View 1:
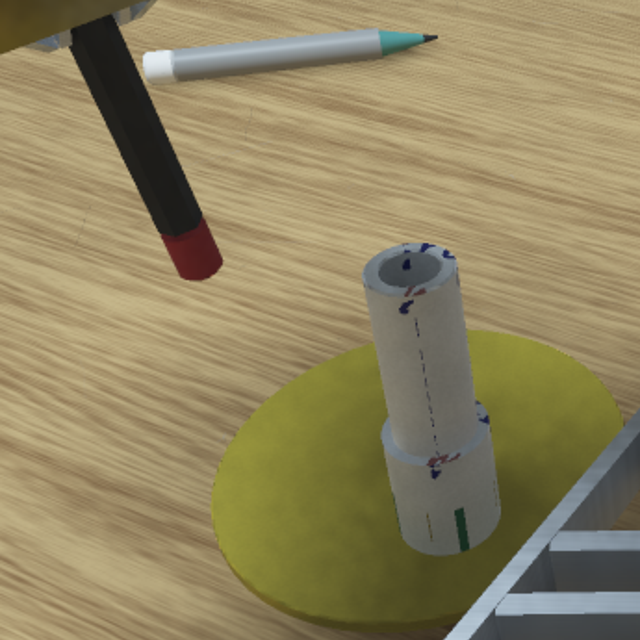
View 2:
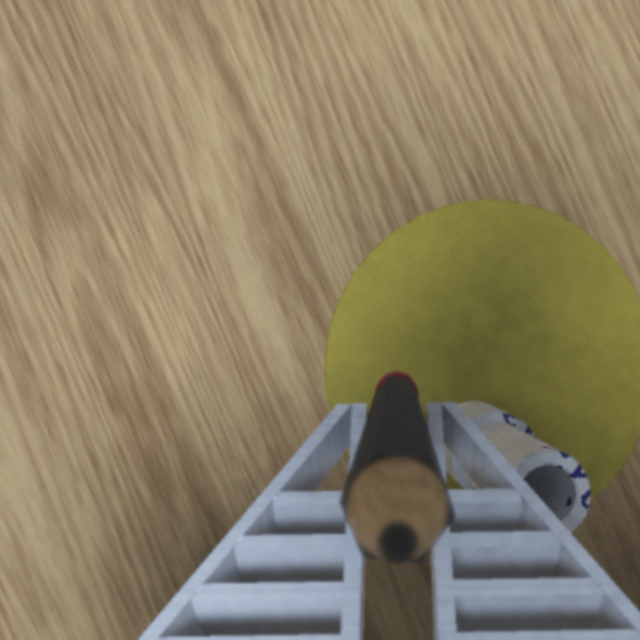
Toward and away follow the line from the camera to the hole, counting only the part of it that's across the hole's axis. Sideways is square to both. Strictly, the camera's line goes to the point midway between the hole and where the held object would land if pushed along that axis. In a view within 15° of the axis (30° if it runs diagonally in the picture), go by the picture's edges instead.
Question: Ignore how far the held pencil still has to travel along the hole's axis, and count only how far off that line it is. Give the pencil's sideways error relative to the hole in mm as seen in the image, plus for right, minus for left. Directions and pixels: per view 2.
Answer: -27.2 mm

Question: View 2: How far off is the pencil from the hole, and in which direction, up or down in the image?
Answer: 18.7 mm up

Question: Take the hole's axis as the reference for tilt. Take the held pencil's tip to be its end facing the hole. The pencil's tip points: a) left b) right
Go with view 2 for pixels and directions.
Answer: b

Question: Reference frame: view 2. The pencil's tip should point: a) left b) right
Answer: a
